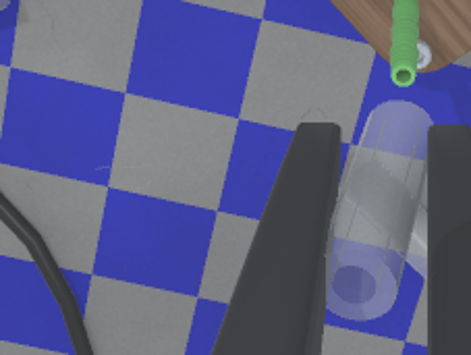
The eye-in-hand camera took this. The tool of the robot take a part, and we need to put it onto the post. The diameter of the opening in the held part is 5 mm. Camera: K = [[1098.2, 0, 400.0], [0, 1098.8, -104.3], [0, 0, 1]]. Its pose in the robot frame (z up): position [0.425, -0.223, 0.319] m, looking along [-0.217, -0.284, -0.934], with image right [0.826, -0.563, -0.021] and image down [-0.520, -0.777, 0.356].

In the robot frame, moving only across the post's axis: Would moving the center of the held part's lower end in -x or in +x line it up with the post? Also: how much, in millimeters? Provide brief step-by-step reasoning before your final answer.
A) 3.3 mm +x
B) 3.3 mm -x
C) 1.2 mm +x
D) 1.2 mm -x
Move right ≈ 0.0 mm, along [0.81, -0.59, 0.00]
Move away from the camera ≈ 2.0 mm, along [-0.59, -0.81, 0.00]
x: 0.0 × 0.81 + 2.0 × -0.59 = -1.2 mm
Answer: D

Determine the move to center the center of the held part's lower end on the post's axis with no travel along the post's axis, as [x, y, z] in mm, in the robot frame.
[-1.1, -1.6, 0.0]

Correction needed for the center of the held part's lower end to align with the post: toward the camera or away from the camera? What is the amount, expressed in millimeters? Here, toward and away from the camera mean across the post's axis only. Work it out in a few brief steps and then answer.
Leading end at x=401, y=130, post at x=403, y=76
Gap along the axis ≈ 17.3 mm
Pushed straight on, it lands at x=403, y=64
Its miss has a component of 11.7 px toward the camera
Scale that way ≈ 5.98 px/mm
Offset = 11.7 / 5.98 = 2.0 mm
Answer: 2.0 mm away

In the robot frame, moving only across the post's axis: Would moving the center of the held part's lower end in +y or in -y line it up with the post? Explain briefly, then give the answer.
Move right ≈ 0.0 mm, along [0.81, -0.59, 0.00]
Move away from the camera ≈ 2.0 mm, along [-0.59, -0.81, 0.00]
y: 0.0 × -0.59 + 2.0 × -0.81 = -1.6 mm
Answer: -y

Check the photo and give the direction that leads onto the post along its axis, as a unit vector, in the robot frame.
[0.00, 0.00, -1.00]

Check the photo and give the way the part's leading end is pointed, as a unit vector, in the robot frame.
[0.11, -0.09, -0.99]

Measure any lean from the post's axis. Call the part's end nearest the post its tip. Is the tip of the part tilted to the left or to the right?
The tip is tilted to the right.

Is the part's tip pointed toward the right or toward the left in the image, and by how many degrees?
Toward the right, 8°

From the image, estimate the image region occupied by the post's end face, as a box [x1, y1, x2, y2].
[391, 65, 415, 86]

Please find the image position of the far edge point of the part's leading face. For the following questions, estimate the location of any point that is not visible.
x=399, y=160

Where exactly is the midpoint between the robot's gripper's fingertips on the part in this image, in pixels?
x=384, y=142

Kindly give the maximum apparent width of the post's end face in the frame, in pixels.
24

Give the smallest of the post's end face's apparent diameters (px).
21

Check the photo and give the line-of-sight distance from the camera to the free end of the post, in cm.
16.4 cm

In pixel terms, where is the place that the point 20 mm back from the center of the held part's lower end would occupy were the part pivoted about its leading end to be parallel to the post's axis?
x=397, y=226
